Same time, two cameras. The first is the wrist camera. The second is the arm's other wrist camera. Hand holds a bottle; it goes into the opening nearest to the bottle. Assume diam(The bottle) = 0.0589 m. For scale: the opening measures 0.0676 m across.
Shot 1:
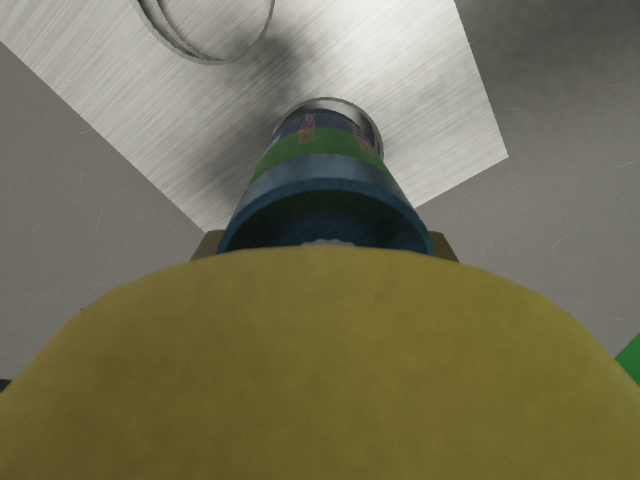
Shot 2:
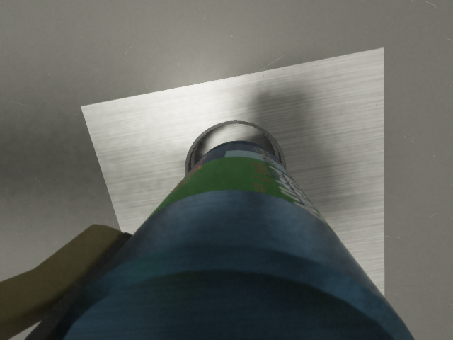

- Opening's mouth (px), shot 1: (325, 160)
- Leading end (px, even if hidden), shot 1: (319, 164)
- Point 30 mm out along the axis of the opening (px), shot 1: (326, 178)
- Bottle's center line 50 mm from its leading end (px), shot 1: (321, 200)
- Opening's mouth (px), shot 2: (235, 172)
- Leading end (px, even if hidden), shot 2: (238, 186)
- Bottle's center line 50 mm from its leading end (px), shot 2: (237, 228)
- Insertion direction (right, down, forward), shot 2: [0.03, -0.24, 0.97]
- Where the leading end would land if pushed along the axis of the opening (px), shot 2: (238, 179)
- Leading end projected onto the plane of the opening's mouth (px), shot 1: (319, 154)

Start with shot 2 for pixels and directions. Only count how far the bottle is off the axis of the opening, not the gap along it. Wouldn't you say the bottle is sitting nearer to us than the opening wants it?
No

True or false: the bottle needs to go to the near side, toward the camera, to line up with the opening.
True

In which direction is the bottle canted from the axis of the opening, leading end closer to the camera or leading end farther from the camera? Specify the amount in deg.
Closer, 1 degree

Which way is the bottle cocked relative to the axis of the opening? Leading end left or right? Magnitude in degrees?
Right, 2 degrees

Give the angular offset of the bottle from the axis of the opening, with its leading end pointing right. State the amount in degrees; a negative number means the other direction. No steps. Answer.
2
